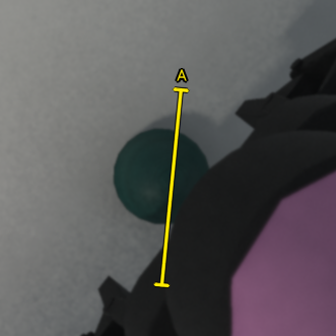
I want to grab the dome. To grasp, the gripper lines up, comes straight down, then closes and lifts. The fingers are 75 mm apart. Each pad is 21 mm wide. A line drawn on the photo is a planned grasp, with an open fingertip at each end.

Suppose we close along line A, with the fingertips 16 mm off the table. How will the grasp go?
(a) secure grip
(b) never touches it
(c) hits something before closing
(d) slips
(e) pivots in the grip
d
